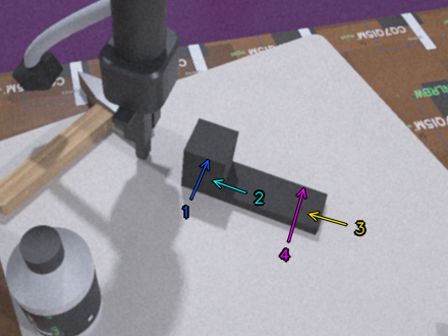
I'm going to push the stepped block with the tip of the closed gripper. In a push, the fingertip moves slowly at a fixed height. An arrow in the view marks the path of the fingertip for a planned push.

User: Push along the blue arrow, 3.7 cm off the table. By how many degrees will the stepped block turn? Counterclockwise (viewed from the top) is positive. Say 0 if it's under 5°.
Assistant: -17
